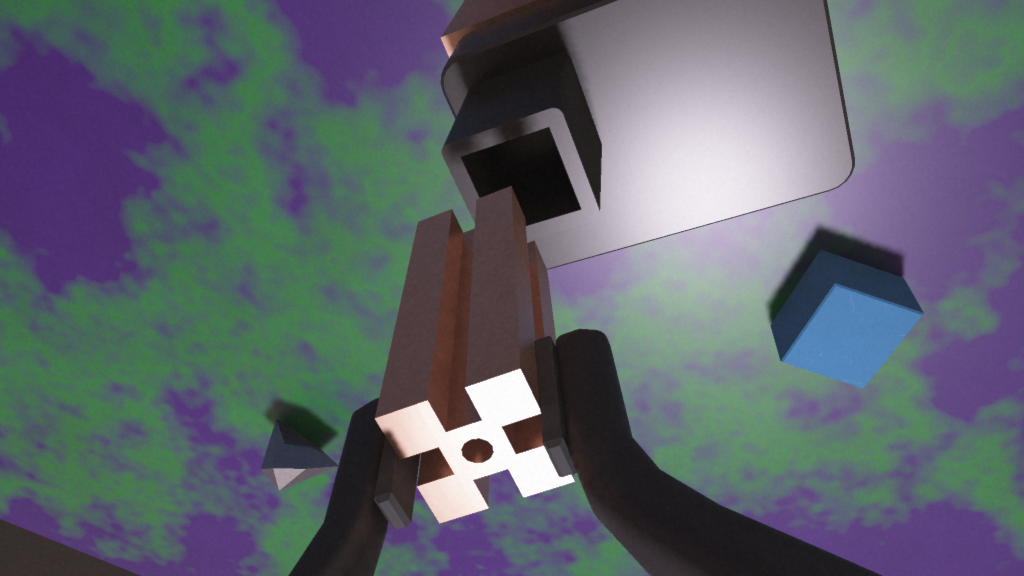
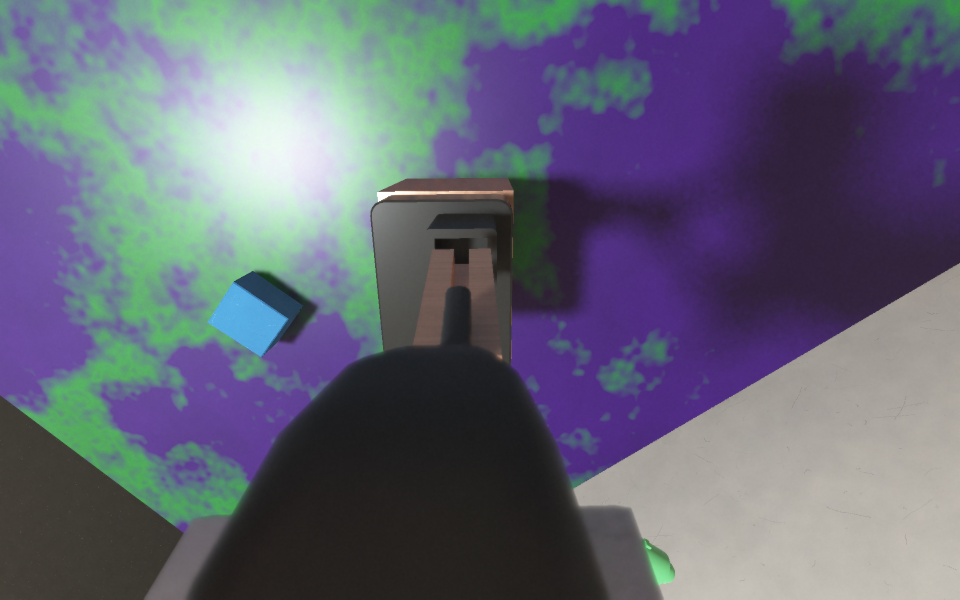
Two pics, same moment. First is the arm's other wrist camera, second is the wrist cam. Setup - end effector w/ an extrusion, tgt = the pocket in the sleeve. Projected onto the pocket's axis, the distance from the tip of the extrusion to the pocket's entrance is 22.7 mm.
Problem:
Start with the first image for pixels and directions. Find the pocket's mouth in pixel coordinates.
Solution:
x=521, y=183
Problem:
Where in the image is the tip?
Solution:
x=483, y=246
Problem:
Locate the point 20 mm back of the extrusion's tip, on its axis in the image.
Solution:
x=481, y=314
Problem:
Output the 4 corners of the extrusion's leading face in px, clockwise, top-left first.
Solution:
x=417, y=221, x=511, y=186, x=547, y=270, x=458, y=302
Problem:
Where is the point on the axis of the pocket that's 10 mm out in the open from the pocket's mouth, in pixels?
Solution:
x=515, y=210
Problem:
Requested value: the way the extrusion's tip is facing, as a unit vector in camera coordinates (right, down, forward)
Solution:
[-0.02, -0.48, 0.88]
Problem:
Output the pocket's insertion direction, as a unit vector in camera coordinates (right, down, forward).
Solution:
[0.11, -0.56, 0.82]
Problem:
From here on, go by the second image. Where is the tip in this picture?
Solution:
x=462, y=275
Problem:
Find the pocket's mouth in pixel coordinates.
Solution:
x=461, y=264
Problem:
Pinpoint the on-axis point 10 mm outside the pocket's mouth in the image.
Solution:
x=459, y=273
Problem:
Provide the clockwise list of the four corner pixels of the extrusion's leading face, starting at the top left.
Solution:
x=432, y=249, x=490, y=248, x=490, y=299, x=435, y=300
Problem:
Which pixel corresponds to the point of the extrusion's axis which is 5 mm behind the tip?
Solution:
x=462, y=283
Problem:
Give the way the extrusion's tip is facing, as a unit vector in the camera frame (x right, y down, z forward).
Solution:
[-0.02, -0.48, 0.88]
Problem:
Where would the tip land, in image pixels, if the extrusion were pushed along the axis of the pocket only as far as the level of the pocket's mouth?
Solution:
x=466, y=254
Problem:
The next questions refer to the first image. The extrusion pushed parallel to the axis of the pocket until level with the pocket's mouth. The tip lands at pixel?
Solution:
x=501, y=180
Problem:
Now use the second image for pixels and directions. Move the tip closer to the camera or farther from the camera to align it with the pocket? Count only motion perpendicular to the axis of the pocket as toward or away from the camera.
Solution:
farther
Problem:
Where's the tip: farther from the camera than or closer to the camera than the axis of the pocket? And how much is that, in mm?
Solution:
3 mm closer
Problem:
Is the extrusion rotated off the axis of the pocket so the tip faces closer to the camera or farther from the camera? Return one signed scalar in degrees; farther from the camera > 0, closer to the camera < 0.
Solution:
-8
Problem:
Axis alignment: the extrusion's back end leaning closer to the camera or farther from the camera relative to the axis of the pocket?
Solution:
farther
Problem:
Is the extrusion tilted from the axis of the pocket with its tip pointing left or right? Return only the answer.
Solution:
left
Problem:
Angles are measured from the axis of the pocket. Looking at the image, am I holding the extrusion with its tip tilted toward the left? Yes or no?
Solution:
Yes
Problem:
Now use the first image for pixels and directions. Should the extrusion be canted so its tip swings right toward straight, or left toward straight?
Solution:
Right
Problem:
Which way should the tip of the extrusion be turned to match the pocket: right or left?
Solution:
Right
